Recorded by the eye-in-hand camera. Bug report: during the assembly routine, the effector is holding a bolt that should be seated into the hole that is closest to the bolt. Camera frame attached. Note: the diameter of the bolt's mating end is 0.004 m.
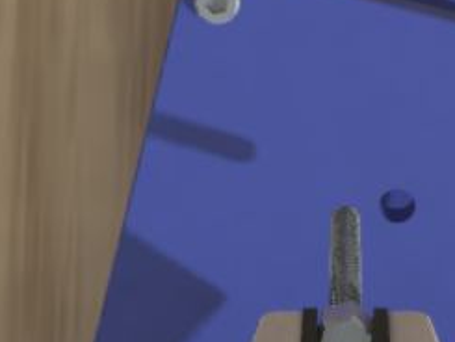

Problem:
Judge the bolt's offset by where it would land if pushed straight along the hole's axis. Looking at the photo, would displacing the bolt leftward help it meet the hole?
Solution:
No
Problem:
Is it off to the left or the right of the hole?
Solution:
left
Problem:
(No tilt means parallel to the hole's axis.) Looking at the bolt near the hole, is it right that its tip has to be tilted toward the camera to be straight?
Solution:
No
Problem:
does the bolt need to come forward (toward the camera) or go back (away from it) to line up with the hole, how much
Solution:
back, 3.3 mm
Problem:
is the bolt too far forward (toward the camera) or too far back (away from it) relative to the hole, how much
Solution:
too far forward, 3.3 mm
